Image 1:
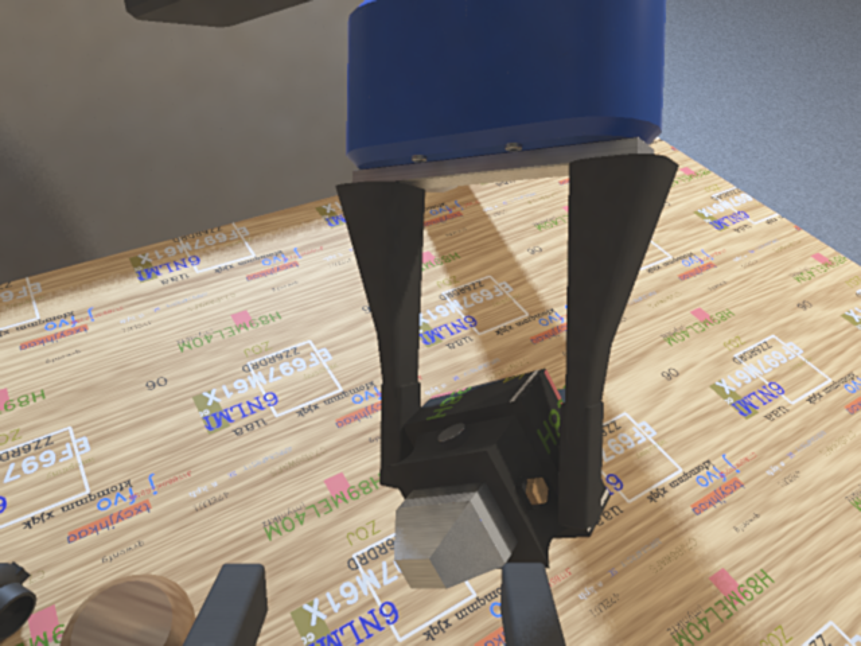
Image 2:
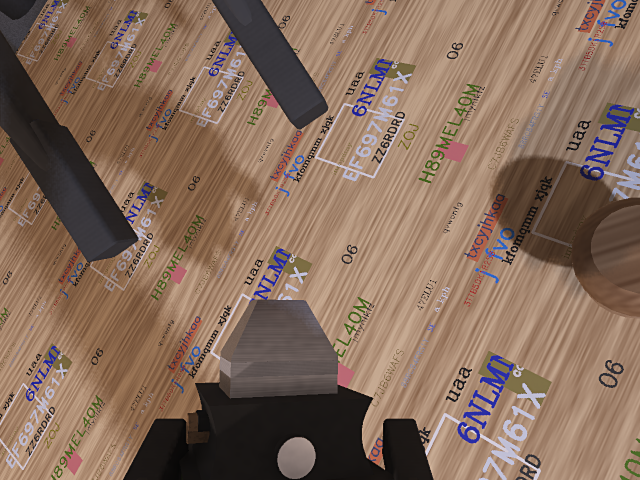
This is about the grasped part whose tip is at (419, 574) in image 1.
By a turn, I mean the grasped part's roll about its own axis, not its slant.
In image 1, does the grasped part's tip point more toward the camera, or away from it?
Toward
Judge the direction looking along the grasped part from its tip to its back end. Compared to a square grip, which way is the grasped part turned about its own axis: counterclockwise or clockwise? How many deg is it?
19 deg counterclockwise
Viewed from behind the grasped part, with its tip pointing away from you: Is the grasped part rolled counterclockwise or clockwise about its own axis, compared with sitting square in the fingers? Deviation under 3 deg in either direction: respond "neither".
Clockwise
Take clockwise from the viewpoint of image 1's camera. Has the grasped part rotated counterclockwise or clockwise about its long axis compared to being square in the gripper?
Counterclockwise
